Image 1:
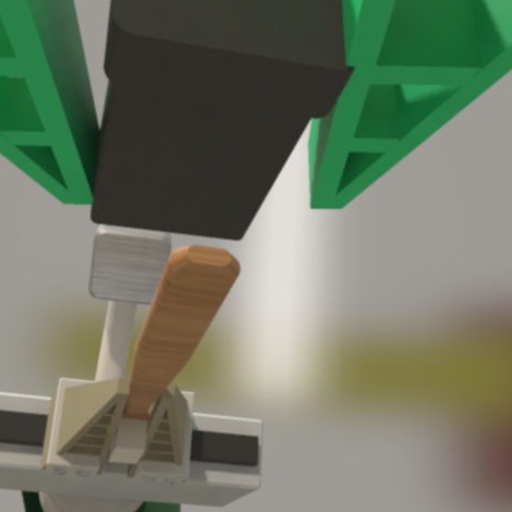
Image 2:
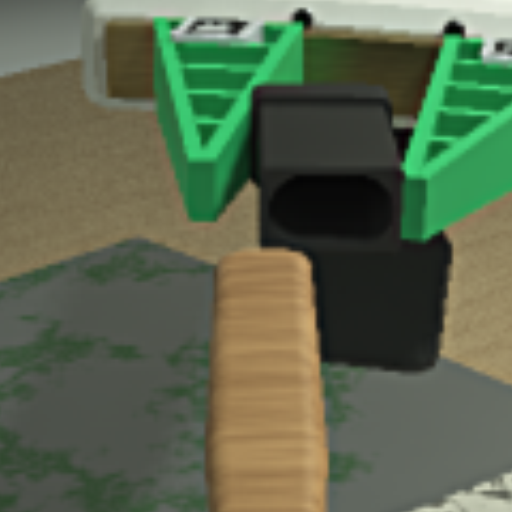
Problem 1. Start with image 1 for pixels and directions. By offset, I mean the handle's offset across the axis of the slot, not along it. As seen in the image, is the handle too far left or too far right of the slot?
Too far right
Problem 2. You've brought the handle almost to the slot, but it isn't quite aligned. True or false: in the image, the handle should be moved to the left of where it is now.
True
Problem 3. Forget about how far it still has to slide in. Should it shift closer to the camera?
Yes
